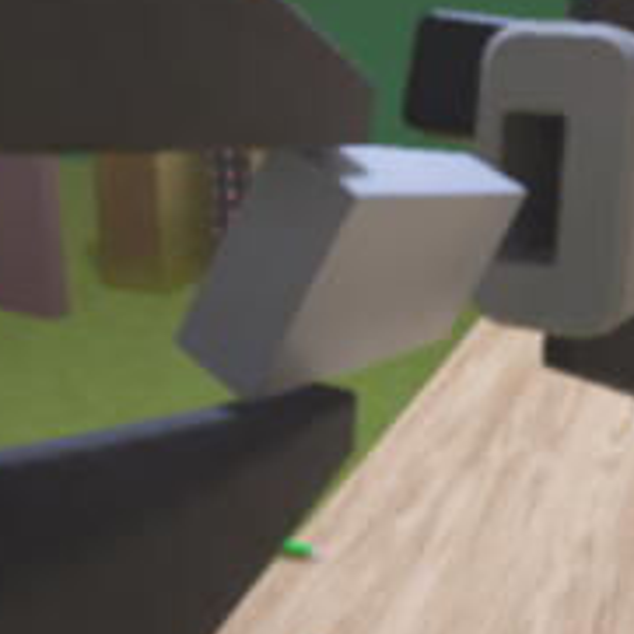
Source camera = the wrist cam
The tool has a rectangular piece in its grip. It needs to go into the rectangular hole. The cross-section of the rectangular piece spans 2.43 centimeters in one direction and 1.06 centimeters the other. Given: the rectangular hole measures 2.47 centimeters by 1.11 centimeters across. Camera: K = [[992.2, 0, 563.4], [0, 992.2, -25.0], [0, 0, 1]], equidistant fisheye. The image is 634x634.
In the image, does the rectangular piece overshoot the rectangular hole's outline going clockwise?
Yes.

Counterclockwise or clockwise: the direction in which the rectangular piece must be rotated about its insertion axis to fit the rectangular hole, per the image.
counterclockwise

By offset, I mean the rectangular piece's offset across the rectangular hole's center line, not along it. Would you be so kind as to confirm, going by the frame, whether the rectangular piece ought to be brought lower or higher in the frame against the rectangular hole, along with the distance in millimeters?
Higher, 7.2 mm

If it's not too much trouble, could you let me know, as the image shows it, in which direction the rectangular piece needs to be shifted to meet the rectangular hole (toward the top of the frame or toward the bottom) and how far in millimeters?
Toward the top of the frame, 7.2 mm

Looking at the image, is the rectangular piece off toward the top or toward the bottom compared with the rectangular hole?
It's off toward the bottom of the image.

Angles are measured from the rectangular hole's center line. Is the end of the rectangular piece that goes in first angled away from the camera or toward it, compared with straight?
away

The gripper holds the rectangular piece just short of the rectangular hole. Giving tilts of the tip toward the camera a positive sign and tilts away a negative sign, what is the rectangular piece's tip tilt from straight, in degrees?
-4°

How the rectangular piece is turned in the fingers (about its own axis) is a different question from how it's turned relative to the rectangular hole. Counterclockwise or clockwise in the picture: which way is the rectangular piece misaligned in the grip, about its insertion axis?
clockwise

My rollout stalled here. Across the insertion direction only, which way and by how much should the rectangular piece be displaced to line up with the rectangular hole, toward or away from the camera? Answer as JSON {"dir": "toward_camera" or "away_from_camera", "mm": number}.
{"dir": "toward_camera", "mm": 2.0}

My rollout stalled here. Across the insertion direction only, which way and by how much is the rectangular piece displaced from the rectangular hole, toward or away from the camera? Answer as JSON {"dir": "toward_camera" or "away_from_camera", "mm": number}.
{"dir": "away_from_camera", "mm": 2.0}

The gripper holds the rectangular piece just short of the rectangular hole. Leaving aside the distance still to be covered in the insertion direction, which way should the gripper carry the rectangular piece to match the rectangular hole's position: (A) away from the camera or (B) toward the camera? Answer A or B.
B
